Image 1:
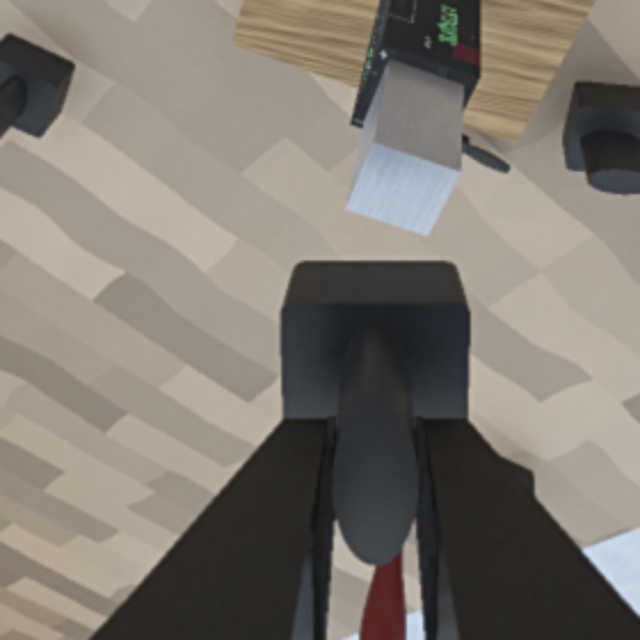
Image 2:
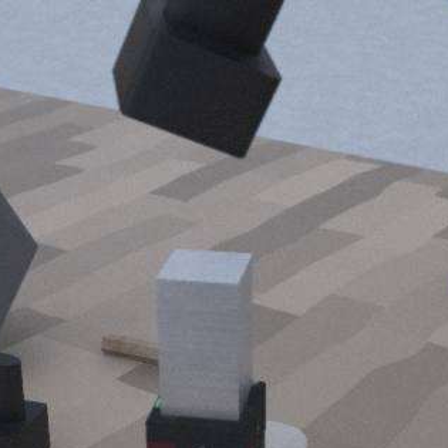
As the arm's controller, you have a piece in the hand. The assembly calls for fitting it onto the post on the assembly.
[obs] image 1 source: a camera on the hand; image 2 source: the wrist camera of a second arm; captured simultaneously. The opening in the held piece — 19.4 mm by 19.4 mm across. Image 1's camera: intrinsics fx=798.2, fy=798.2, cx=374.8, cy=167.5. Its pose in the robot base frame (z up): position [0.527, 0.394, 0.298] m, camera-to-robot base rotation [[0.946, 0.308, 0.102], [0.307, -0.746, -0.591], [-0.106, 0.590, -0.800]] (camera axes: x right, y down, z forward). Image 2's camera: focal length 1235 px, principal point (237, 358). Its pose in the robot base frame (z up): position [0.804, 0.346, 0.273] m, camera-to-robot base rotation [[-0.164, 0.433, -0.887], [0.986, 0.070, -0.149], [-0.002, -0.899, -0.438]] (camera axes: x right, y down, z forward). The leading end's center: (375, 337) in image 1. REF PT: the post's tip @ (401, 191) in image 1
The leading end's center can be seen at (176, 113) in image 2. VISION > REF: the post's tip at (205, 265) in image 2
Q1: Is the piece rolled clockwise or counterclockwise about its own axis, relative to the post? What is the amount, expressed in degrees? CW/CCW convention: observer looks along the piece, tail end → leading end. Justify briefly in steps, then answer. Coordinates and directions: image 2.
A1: Across its leading end, its midline runs from (114, 90) to (236, 136)
Matched to the post, that would run from (117, 84) to (235, 143)
So it's rolled about 20° counterclockwise
Final answer: counterclockwise, 20°

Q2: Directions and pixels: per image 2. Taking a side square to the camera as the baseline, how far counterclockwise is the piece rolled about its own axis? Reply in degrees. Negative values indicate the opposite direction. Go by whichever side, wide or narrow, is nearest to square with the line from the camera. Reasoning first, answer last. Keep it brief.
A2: Across its leading end, its midline runs from (114, 90) to (236, 136)
Square to the camera, that would run from (115, 85) to (236, 141)
So it's rolled about 14° counterclockwise
Final answer: 14

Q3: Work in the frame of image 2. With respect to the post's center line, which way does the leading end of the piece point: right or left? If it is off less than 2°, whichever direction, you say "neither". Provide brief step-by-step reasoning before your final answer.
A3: Leading end at (176, 113)
20 mm back along its center line: (214, 27)
If it were straight, that would be at (174, 18)
The difference has a component of 40.0 px right
At about 4.86 px/mm, that's 40.0 / 4.86 = 8.2 mm
Its tail end leans asin(8.2 / 20) = 24° that way, so its leading end points left
Final answer: left

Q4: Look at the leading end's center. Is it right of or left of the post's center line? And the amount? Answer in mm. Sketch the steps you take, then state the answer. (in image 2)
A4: Leading end at (176, 113), post at (205, 265)
Gap along the axis ≈ 34.4 mm
Pushed straight on, it lands at (180, 264)
Its miss has a component of 25.3 px left
Scale that way ≈ 4.45 px/mm
Offset = 25.3 / 4.45 = 5.7 mm
Final answer: left, 5.7 mm

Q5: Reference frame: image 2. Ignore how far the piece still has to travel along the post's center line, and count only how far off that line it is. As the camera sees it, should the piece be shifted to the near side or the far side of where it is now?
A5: the near side

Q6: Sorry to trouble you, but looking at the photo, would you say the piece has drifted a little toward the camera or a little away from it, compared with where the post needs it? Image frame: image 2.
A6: away

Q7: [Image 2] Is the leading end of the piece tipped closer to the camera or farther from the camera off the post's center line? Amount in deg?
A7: farther, 3°
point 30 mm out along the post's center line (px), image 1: (387, 297)
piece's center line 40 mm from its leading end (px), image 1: (375, 475)
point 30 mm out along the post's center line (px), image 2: (203, 135)
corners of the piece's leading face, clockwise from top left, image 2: (110, 68), (226, 113), (245, 161), (119, 114)
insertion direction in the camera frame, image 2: [0.00, 0.90, 0.44]
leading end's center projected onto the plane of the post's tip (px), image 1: (392, 211)

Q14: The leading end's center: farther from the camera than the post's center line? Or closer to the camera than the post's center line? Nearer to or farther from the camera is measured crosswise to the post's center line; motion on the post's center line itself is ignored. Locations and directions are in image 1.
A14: farther

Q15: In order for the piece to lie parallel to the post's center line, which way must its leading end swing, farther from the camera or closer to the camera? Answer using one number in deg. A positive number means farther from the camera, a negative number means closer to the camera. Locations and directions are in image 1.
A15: -24

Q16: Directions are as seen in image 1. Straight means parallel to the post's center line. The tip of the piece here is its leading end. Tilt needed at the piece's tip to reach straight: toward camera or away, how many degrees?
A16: Toward, 24°
